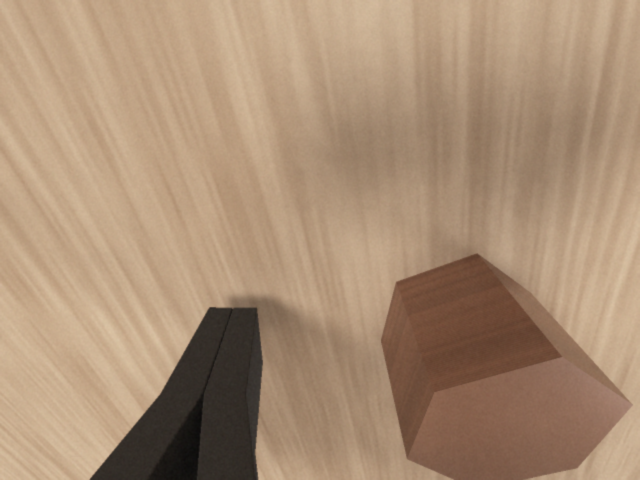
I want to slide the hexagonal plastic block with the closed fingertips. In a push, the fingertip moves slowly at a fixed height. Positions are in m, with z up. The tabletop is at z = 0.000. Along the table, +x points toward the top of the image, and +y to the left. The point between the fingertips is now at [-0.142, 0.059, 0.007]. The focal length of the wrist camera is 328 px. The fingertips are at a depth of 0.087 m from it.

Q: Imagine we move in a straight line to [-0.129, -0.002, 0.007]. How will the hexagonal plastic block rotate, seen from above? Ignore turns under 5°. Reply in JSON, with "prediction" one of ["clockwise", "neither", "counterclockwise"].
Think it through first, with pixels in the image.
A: The push goes from [237, 336] to [473, 296].
In the image, it goes mostly right.
The center of mass is at [476, 365]. Projected to the push's height, it's at [462, 336].
The push's line passes above the center of mass.
Pushing right, above the center of mass, turns it clockwise.
Answer: {"prediction": "clockwise"}
